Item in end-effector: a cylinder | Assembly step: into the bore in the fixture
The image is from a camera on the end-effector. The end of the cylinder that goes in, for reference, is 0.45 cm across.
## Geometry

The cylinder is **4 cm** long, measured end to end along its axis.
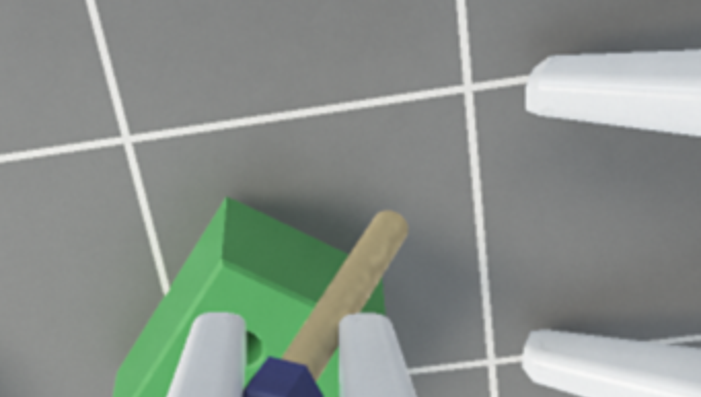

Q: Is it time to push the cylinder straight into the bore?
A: Not yet. Tilt the cylinder's back end 22° to the right, pivoting on its tip. Shift the cylinder 20 mm to the left and 21 mm further from the camera. Then push it straight in.

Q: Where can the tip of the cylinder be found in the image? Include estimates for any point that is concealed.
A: [390, 226]

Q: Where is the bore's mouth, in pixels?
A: [239, 349]

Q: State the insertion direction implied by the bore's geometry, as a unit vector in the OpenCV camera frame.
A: [0.06, -0.60, 0.80]

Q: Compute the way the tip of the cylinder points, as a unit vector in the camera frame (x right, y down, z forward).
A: [0.42, -0.56, 0.71]

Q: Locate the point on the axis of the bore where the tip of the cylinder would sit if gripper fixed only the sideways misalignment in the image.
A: [238, 360]

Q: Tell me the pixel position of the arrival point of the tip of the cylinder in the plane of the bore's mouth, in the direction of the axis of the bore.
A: [389, 216]

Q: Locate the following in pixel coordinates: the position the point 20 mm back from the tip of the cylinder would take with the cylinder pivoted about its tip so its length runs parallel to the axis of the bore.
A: [401, 323]
